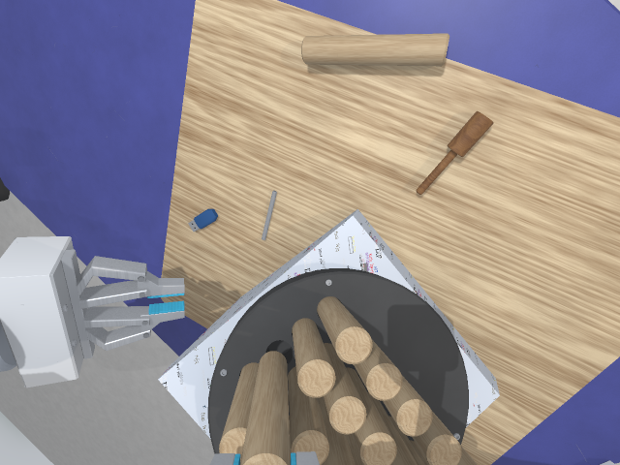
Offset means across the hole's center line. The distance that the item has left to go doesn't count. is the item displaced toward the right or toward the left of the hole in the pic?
toward the left
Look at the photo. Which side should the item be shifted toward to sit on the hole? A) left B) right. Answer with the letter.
B
